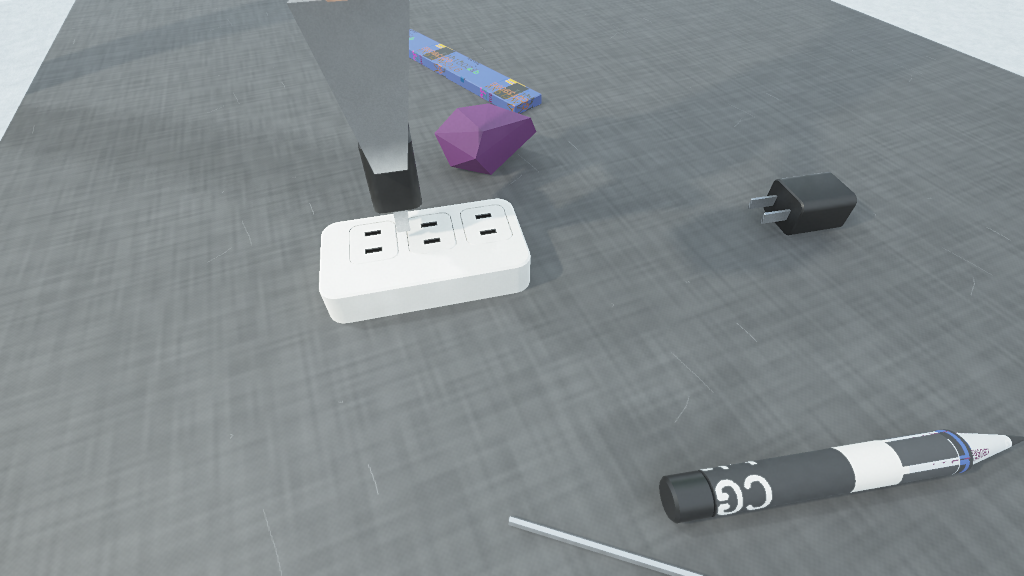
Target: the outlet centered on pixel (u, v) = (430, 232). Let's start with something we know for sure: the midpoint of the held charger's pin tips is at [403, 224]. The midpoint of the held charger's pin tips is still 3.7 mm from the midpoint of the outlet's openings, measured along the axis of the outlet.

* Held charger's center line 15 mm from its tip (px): [397, 197]
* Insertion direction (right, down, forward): [0.01, 0.67, 0.74]
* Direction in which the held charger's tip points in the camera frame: [0.03, 0.75, 0.66]
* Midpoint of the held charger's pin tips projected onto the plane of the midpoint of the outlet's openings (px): [404, 229]
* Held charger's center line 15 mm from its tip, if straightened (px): [397, 199]
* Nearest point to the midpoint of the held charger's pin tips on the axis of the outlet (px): [429, 226]
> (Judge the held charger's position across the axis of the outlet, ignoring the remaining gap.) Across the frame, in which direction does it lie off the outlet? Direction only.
left
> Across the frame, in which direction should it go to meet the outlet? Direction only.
right
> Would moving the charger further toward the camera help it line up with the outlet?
Yes
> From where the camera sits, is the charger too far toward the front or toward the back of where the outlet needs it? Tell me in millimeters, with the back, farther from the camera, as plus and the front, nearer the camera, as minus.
+5 mm
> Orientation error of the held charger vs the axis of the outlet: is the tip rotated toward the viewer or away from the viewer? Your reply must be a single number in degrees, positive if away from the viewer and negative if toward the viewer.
-7
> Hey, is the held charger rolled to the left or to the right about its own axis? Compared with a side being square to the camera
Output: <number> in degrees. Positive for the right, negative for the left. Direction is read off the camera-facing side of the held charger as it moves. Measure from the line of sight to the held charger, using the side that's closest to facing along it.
-3
